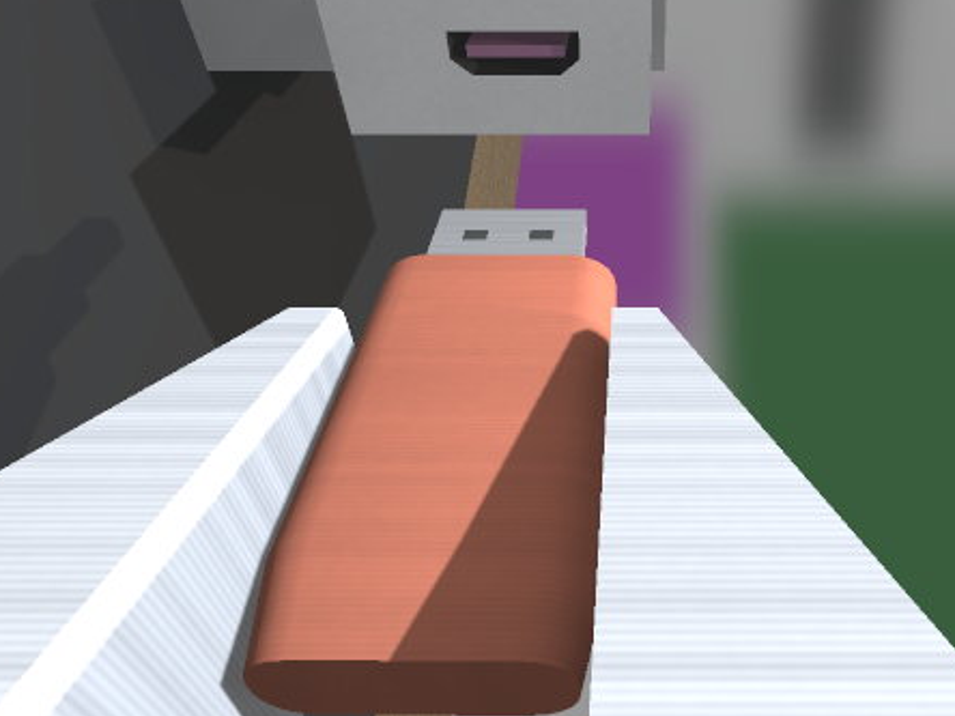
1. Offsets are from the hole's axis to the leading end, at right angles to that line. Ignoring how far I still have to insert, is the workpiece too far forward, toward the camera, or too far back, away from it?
It's too far back.

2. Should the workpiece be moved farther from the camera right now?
No

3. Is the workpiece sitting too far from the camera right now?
Yes

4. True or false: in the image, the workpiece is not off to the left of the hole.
True

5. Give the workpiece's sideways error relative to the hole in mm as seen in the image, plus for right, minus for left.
+4.9 mm
